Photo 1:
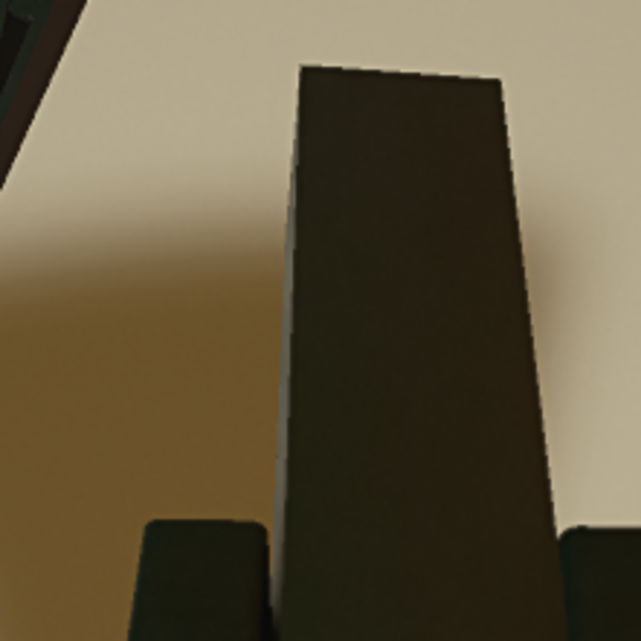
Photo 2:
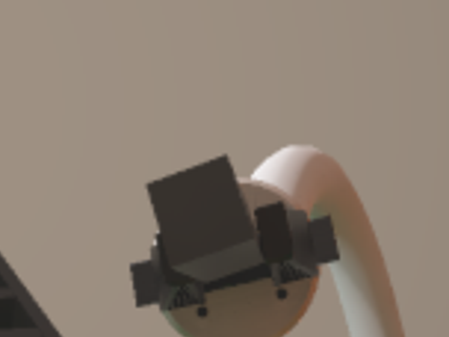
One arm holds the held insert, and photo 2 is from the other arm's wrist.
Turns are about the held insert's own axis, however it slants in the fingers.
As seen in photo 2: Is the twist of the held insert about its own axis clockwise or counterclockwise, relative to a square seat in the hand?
Counterclockwise
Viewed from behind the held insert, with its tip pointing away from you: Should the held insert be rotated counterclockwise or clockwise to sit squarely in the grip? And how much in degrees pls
Counterclockwise, 5.6°
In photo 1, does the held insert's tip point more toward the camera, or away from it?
Away
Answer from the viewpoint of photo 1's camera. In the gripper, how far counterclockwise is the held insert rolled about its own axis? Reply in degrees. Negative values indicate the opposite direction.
-5.6
